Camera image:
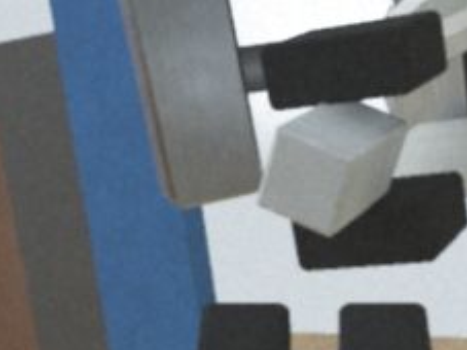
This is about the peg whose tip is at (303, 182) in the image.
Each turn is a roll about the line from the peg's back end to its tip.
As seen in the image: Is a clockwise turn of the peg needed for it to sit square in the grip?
No
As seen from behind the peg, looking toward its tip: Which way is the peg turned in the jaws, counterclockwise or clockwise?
Counterclockwise
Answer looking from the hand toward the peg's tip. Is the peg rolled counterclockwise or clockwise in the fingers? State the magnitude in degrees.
Counterclockwise, 28°
